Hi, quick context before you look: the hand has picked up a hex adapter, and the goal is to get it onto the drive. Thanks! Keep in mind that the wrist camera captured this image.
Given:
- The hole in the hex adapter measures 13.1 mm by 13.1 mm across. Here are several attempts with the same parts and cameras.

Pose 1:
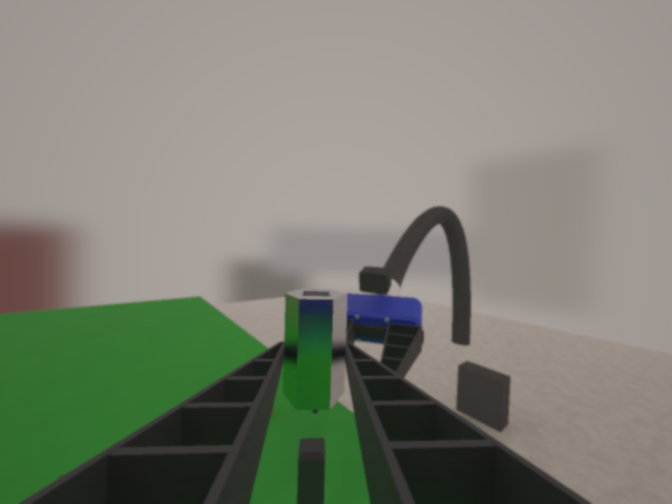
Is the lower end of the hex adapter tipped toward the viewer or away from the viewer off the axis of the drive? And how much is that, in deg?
0°
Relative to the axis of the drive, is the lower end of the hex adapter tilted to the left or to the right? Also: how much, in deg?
0°
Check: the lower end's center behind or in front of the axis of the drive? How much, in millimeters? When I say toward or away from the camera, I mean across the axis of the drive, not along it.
0 mm
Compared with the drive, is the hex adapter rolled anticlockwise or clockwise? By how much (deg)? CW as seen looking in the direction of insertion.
0°
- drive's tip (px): (312, 444)

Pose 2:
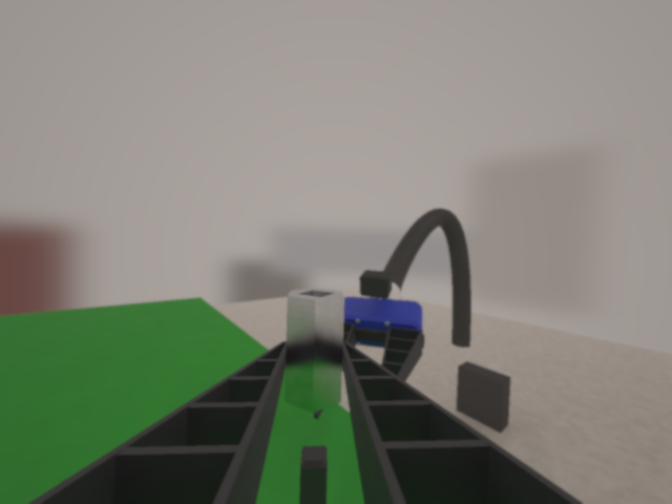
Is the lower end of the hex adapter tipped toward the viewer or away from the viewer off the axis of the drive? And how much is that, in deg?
0°
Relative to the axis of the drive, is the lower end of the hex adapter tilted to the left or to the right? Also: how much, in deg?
0°
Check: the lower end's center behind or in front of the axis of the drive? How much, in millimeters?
in front, 1 mm
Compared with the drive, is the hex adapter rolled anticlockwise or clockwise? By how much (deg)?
clockwise, 31°
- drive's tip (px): (314, 452)

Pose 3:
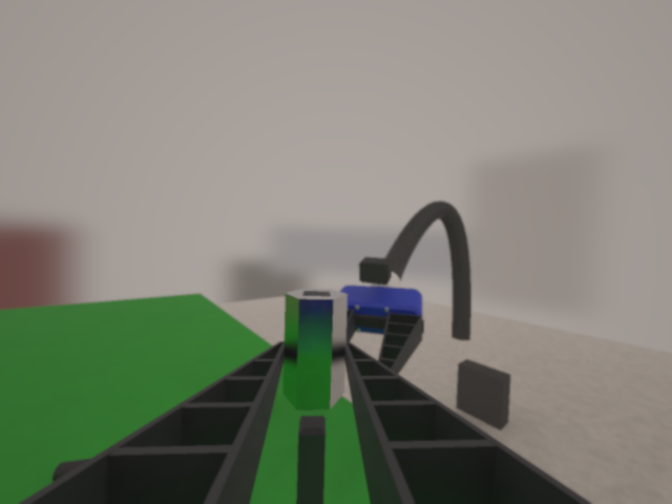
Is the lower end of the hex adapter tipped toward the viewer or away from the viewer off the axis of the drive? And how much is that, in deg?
0°
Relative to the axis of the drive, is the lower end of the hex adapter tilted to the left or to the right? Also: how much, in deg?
0°
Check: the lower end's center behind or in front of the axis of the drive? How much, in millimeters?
0 mm
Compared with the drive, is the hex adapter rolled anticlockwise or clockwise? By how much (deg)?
0°
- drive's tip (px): (312, 421)

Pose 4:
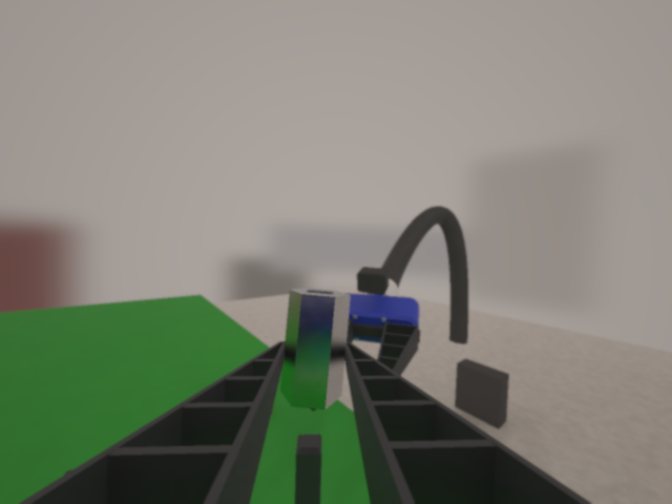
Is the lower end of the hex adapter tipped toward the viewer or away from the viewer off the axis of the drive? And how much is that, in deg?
toward, 4°
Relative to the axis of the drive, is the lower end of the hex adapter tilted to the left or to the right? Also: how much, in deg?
left, 4°
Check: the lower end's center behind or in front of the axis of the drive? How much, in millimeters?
in front, 8 mm
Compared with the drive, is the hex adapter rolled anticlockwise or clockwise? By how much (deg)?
clockwise, 4°
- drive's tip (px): (309, 440)

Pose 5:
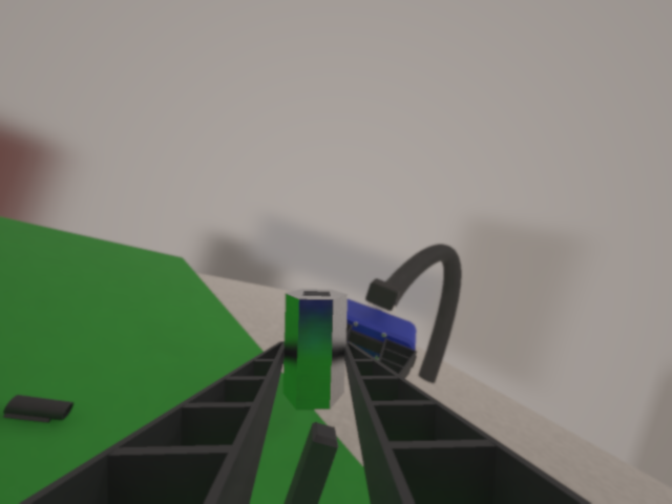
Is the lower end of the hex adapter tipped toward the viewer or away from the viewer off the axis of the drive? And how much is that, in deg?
away, 5°
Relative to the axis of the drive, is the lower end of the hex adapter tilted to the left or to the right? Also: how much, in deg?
right, 17°
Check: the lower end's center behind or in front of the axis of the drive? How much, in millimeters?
in front, 3 mm
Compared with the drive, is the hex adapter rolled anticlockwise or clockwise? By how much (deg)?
clockwise, 3°
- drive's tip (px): (326, 430)

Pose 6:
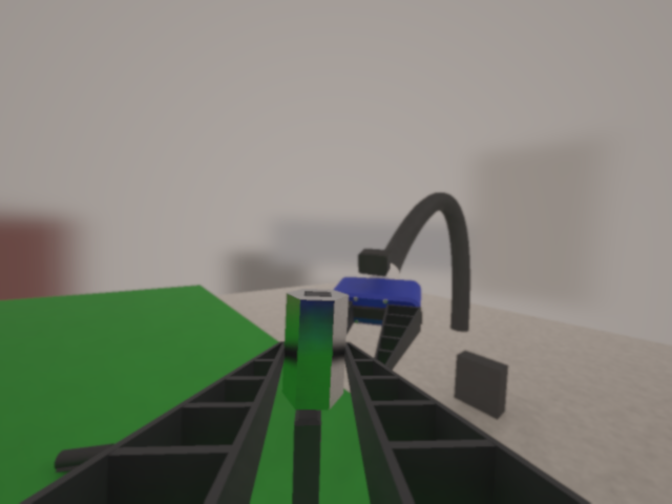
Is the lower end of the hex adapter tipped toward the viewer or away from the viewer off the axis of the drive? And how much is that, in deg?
toward, 1°
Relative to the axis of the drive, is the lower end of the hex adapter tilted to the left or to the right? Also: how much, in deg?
left, 1°
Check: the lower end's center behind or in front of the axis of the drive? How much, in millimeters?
0 mm
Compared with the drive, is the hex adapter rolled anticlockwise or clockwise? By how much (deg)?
0°
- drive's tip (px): (308, 411)

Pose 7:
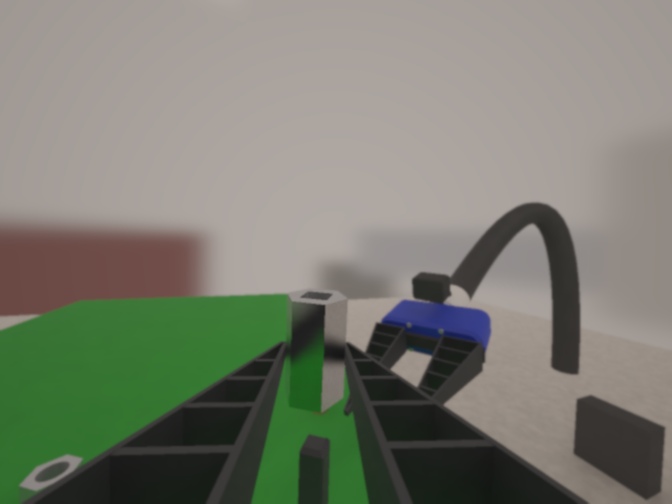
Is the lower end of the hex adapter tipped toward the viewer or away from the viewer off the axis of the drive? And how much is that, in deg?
away, 4°
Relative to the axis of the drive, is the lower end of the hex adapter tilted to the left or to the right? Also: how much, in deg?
0°
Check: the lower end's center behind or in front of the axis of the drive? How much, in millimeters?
in front, 5 mm
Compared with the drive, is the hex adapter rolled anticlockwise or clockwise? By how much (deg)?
anticlockwise, 3°
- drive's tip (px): (315, 442)

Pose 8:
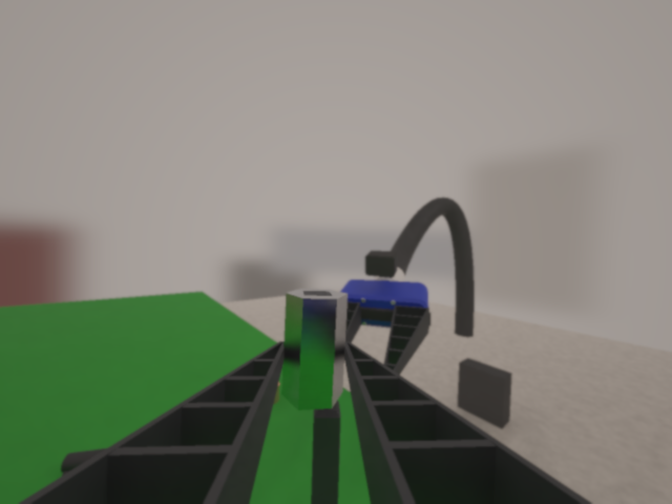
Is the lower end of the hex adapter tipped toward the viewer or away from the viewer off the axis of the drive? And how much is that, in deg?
toward, 1°
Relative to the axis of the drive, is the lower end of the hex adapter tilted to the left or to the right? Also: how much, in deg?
left, 1°
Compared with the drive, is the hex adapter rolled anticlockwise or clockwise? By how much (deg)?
anticlockwise, 6°
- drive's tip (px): (326, 405)
